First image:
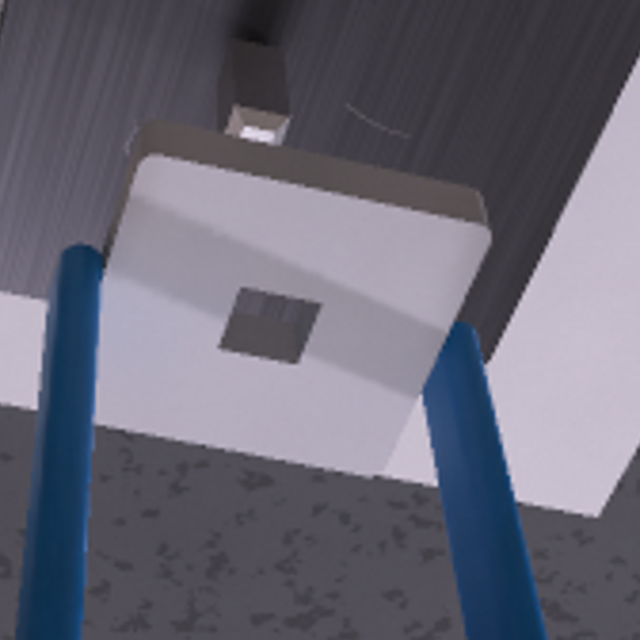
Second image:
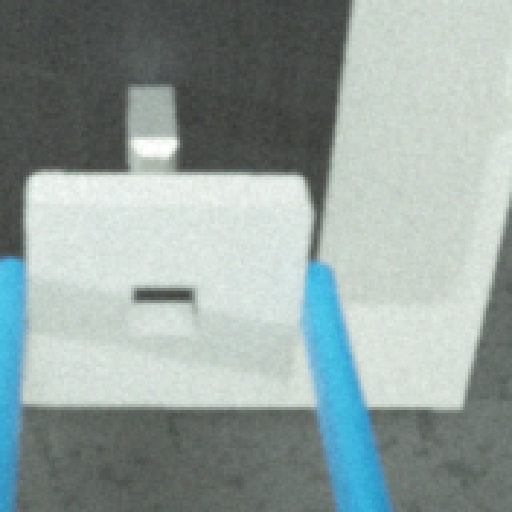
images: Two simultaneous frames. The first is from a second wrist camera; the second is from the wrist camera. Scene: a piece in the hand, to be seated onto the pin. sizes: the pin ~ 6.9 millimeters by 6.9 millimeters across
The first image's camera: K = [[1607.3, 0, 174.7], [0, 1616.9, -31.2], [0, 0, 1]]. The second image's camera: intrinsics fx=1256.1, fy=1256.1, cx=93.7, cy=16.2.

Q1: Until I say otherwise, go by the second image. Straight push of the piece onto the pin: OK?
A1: Yes. It's lined up and straight, so slide it straight on.
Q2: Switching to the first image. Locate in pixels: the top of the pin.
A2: (255, 142)
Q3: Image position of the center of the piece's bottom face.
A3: (266, 285)
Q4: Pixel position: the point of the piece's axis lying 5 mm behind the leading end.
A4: (268, 318)
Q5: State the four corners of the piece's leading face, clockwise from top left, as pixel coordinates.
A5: (143, 113), (486, 188), (374, 436), (62, 375)
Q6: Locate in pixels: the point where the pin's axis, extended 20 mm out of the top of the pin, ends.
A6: (263, 254)
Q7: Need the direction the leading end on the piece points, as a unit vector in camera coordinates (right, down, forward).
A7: [0.00, -0.50, 0.86]
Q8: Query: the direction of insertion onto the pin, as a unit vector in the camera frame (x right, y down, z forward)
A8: [0.00, -0.51, 0.86]
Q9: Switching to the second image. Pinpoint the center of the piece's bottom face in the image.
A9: (161, 278)
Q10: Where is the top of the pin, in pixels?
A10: (154, 164)
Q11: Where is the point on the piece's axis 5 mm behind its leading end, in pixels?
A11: (163, 304)
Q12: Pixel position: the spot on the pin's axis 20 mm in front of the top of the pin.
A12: (160, 253)
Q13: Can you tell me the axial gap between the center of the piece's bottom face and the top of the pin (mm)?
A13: 25.0 mm
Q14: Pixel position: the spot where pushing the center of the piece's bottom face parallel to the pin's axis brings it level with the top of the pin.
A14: (153, 165)
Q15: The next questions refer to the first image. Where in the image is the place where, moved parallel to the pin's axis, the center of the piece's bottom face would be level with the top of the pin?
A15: (255, 141)
